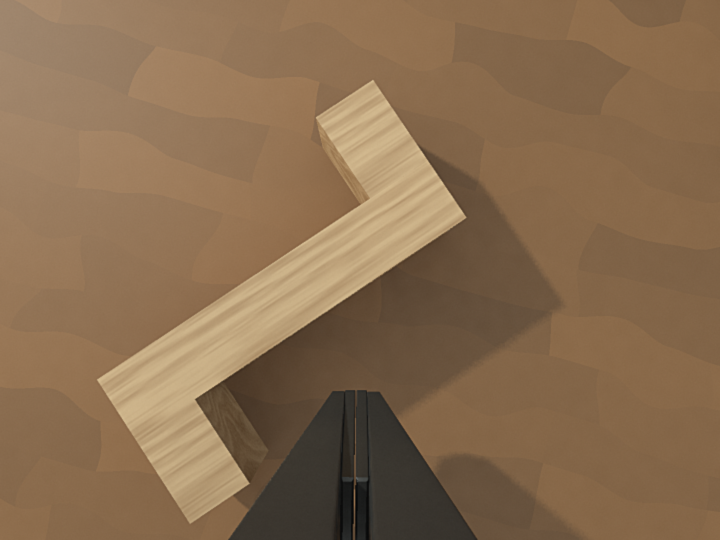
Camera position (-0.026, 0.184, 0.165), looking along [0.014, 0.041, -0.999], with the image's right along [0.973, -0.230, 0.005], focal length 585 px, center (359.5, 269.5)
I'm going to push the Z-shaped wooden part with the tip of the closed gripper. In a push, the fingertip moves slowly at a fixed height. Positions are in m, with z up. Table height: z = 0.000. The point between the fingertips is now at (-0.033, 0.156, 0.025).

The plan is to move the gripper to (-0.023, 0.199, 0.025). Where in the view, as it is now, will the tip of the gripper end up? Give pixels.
(357, 233)

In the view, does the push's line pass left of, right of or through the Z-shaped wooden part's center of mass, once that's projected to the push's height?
Right of it

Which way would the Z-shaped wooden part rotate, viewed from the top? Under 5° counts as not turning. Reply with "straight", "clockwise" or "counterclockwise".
counterclockwise
